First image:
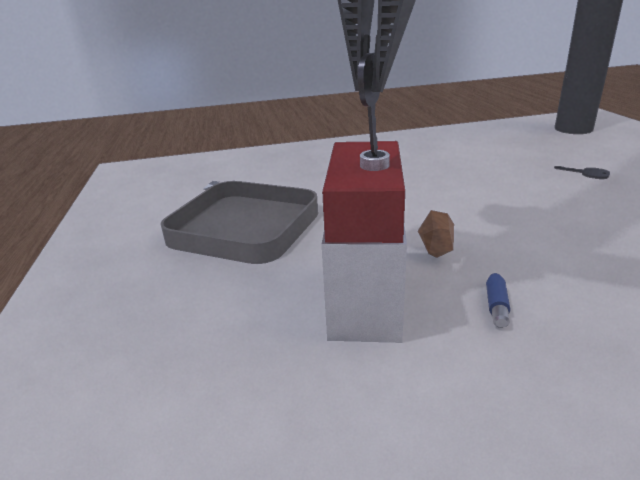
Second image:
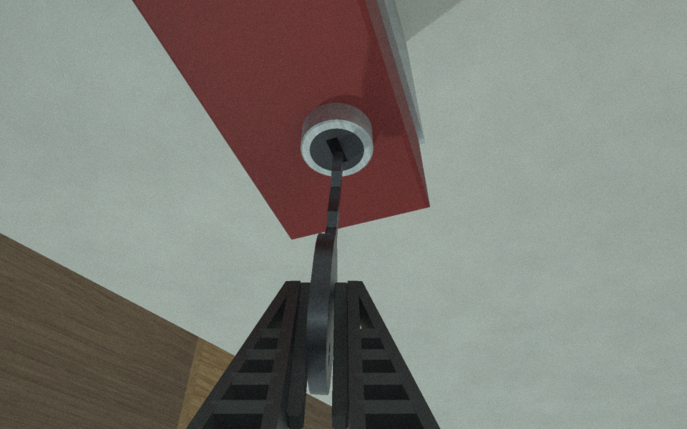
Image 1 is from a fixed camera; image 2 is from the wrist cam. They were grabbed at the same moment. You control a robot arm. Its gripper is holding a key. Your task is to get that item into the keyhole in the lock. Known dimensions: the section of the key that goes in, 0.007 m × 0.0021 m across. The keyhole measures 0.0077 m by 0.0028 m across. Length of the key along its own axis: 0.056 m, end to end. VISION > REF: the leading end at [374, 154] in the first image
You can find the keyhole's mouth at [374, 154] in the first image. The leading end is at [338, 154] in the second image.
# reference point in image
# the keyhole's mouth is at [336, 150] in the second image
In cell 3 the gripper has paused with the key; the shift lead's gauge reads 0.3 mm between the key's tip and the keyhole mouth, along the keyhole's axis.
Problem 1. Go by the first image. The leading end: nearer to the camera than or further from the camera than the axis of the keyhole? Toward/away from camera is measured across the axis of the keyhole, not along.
nearer
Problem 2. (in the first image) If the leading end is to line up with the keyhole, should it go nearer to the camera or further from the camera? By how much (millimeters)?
1.1 mm further
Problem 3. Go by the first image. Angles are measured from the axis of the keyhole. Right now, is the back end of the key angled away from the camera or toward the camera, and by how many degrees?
Toward the camera, 1.5 degrees
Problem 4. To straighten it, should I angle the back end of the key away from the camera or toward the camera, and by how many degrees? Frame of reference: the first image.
Away from the camera, 1.5 degrees
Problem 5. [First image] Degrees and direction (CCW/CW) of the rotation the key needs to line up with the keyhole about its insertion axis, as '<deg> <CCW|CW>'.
19.4 CCW
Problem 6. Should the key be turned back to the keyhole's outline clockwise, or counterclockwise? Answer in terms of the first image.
counterclockwise
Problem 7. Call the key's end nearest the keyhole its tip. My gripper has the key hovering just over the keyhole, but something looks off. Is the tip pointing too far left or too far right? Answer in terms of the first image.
Too far right.
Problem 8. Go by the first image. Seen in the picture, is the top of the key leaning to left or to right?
left
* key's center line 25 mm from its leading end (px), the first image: [371, 112]
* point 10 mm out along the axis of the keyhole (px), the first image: [374, 137]
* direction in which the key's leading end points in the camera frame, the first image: [0.12, 0.85, 0.50]
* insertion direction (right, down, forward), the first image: [0.05, 0.87, 0.49]
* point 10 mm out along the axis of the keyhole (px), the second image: [336, 179]
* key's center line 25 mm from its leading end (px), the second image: [331, 236]
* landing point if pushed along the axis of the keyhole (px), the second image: [338, 154]
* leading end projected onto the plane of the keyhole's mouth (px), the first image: [374, 154]
